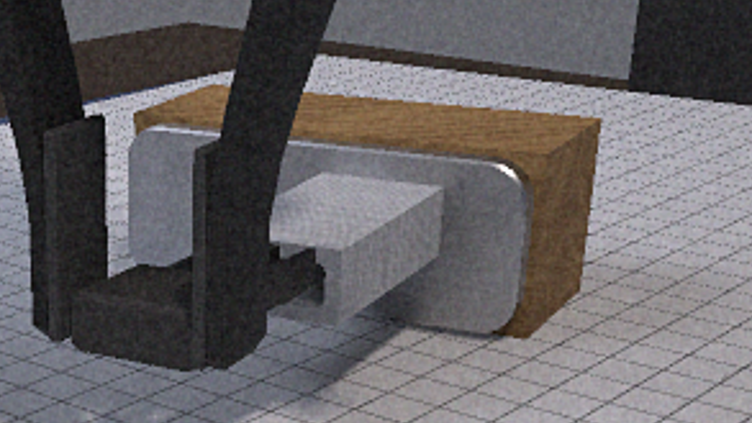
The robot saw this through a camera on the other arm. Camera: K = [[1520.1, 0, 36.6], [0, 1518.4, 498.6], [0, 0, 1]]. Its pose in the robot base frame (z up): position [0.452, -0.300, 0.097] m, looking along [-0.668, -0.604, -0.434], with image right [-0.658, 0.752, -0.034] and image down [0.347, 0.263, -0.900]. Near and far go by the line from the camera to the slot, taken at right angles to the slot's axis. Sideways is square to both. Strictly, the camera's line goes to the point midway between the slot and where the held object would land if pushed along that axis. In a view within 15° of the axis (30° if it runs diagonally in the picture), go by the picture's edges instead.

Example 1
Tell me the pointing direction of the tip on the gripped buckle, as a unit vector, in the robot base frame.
[-0.99, -0.12, -0.04]
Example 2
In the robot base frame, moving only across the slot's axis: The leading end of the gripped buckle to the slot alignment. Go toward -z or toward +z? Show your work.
Move toward the bottom of the picture ≈ 2.4 mm, along [-0.07, 0.58, -0.81]
Move further from the camera ≈ 2.7 mm, along [0.10, -0.81, -0.58]
z: 2.4 × -0.81 + 2.7 × -0.58 = -3.5 mm
Final answer: -z
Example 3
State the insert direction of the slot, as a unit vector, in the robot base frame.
[-0.99, -0.12, 0.00]
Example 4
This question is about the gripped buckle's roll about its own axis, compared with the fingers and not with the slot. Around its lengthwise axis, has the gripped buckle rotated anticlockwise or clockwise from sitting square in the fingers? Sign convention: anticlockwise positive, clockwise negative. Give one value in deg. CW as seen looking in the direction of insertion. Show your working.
Across its tip, its midline runs from (270, 279) to (272, 243)
Square in the fingers, that would run from (270, 279) to (272, 243)
So it's rolled about 0°
Final answer: 0
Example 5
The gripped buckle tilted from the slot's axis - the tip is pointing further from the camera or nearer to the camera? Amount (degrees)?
Further, 1°
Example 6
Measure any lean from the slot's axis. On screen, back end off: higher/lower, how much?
Higher, 2°
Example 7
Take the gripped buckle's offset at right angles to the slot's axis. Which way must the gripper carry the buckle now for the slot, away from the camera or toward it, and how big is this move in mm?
Away from the camera, 2.7 mm.
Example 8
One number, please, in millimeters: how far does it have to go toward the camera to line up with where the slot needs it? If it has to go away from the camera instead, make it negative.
-2.7 mm
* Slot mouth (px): (272, 278)
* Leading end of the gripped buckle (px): (271, 261)
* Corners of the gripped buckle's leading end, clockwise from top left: (229, 236), (316, 249), (313, 286), (227, 273)
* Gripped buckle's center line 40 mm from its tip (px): (143, 325)
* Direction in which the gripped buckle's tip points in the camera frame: [0.56, -0.34, 0.75]
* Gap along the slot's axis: 2.2 mm
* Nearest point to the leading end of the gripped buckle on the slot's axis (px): (266, 282)
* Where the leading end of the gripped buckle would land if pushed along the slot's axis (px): (277, 258)
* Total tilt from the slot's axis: 2°
